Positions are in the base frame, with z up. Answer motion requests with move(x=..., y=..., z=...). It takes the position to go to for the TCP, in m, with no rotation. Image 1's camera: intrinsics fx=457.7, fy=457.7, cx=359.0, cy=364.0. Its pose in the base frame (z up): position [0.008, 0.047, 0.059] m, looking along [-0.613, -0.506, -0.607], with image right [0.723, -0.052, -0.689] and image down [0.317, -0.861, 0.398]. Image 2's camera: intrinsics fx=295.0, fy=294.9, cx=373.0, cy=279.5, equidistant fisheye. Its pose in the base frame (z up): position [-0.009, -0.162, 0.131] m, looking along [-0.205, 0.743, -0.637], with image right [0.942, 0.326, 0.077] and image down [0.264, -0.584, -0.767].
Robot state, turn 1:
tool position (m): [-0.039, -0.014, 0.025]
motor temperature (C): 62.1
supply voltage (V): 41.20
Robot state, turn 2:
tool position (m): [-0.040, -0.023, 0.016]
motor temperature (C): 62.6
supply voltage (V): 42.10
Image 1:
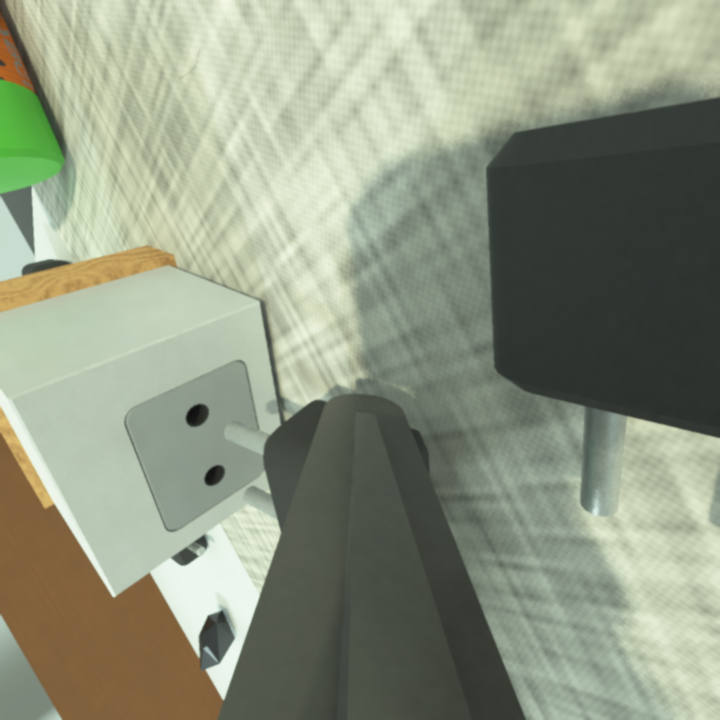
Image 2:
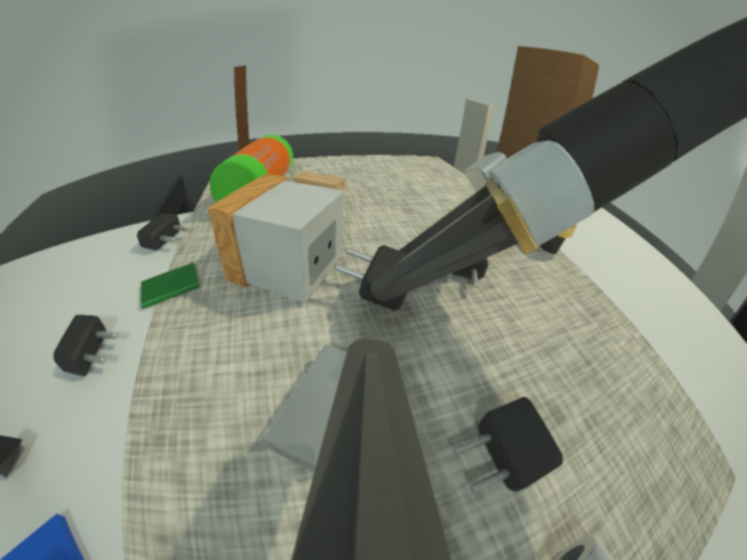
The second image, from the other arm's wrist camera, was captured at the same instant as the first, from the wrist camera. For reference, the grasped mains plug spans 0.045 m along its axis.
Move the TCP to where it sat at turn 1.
move(x=-0.039, y=-0.014, z=0.025)

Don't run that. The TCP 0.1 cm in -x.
move(x=-0.041, y=-0.023, z=0.016)
